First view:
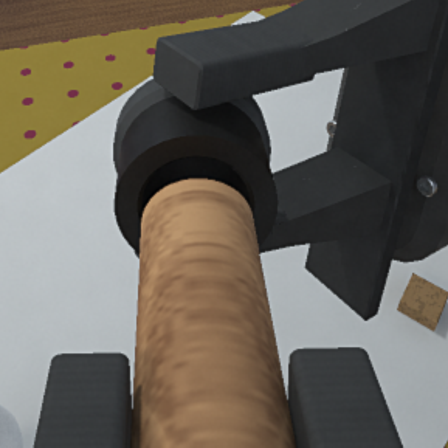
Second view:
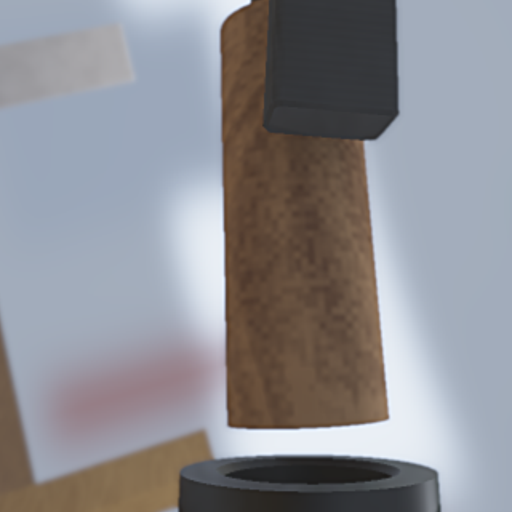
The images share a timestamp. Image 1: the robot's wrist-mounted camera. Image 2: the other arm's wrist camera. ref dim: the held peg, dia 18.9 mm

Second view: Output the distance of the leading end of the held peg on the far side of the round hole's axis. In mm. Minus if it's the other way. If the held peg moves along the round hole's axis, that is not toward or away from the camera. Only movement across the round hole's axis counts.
0.0
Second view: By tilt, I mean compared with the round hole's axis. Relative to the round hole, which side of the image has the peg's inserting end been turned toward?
Right
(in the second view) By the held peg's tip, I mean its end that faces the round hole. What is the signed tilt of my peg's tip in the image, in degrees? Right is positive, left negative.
3°
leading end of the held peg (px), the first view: (197, 224)
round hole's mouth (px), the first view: (195, 207)
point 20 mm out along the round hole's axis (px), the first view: (202, 293)
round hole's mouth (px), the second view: (307, 469)
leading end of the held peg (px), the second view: (308, 422)
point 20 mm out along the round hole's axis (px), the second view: (305, 289)
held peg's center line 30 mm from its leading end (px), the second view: (294, 173)
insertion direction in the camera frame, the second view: [0.00, 0.94, -0.33]
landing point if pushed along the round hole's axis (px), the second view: (308, 469)
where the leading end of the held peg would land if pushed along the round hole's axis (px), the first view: (195, 206)
